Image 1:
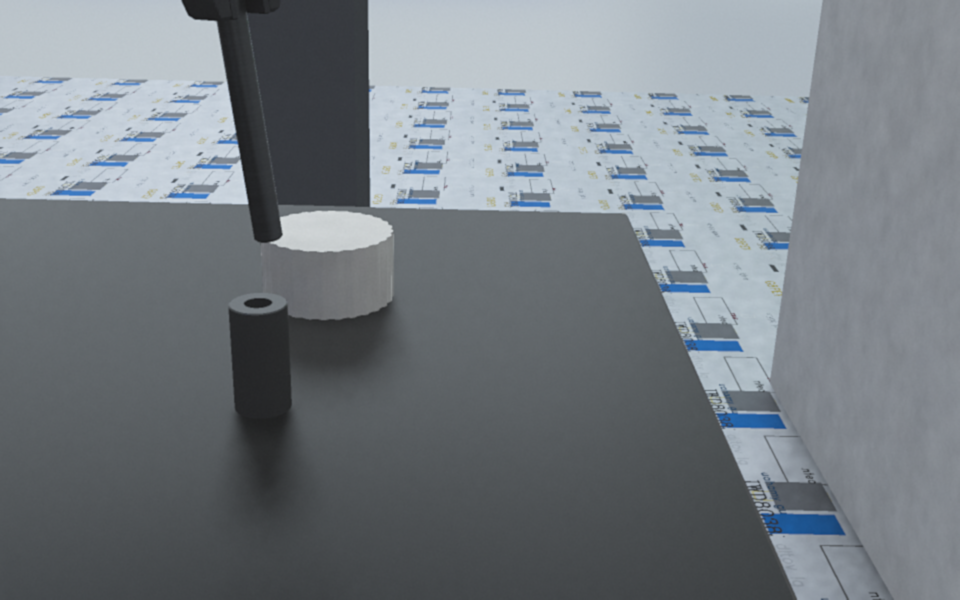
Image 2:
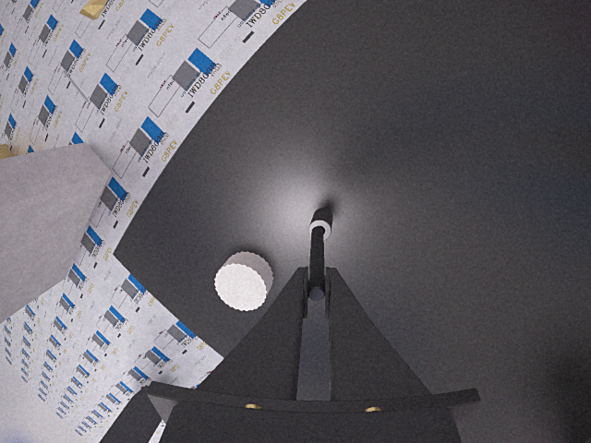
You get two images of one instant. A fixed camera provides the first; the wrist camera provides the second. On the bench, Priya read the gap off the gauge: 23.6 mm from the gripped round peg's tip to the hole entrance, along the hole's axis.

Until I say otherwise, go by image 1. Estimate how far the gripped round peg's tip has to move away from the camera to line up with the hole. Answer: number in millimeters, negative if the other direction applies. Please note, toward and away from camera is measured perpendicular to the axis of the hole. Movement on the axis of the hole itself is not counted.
7

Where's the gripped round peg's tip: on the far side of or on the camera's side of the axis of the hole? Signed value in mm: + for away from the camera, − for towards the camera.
-7
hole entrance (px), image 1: (258, 303)
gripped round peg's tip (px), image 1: (268, 238)
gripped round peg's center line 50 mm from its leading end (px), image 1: (241, 74)
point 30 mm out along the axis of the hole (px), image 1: (253, 212)
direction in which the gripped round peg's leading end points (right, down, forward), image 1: [0.09, 0.92, 0.37]
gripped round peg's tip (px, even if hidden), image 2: (317, 231)
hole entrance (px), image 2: (319, 230)
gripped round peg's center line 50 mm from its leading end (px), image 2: (317, 266)
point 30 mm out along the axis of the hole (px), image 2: (316, 245)
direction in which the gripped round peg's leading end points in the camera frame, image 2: [0.07, -0.38, 0.92]
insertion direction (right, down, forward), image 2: [0.16, -0.31, 0.94]
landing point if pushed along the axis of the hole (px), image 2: (320, 221)
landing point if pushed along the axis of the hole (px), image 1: (272, 310)
